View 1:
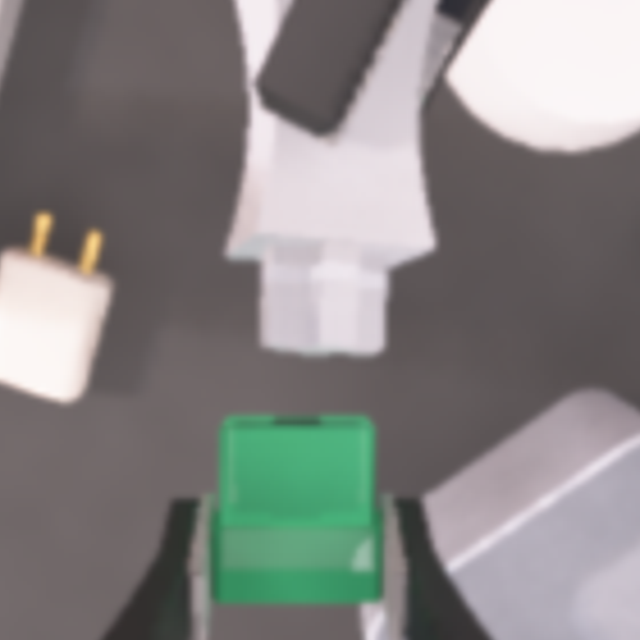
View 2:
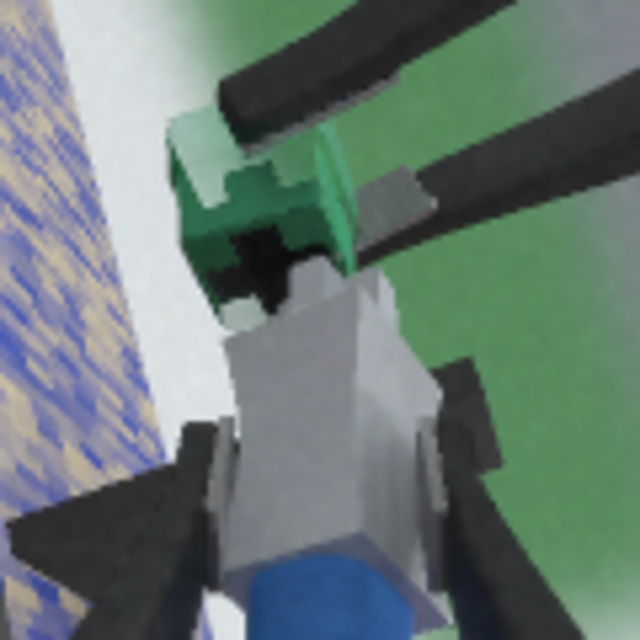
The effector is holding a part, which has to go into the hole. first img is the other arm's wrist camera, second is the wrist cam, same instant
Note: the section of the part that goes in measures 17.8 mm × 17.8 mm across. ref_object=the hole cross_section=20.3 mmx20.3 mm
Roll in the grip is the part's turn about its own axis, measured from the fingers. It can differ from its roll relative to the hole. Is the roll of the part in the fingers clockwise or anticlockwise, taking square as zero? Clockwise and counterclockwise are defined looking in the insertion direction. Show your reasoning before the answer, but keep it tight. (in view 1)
Across its tip, its midline runs from [266, 346] to [374, 353]
Square in the fingers, that would run from [267, 348] to [375, 351]
So it's rolled about 30° anticlockwise
Final answer: anticlockwise

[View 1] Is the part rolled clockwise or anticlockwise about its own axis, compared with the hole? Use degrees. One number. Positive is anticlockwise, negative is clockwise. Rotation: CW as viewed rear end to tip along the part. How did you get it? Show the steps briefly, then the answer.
Across its tip, its midline runs from [266, 346] to [374, 353]
Matched to the hole, that would run from [265, 347] to [376, 352]
So it's rolled about 14° anticlockwise
Final answer: 14

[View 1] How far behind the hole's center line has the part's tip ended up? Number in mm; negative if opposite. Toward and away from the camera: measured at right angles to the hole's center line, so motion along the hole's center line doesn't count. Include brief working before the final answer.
View 1: tip at [321, 349], hole at [297, 421]
View 2: tip at [336, 295], hole at [271, 273]
Let g be the gap along the axis, d the offset away from view 1's camera, and s the offset to the right in view 1
s ≈ 3.7 mm
In view 1 it looks 10.7 mm out along the axis: 1.0 g + 0.07 d = 10.7
In view 2 it looks 9.6 mm across the axis (right is positive): -0.97 d - 0.24 s = 9.6
Solving: g = 11.5 mm, d = -10.8 mm
Final answer: -10.8

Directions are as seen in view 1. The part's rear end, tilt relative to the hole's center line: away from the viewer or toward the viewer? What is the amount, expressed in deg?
5 degrees away

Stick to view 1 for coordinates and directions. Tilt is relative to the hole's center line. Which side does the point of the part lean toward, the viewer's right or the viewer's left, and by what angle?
The viewer's left, 2°
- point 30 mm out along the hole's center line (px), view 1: [297, 230]
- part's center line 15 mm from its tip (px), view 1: [325, 248]
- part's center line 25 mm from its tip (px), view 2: [334, 423]
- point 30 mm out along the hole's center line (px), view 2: [282, 419]
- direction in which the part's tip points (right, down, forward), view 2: [0.02, -0.84, 0.55]
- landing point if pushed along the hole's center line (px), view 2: [329, 241]
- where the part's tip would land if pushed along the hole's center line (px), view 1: [320, 426]

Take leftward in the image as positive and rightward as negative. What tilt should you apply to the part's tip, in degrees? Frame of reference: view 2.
5°
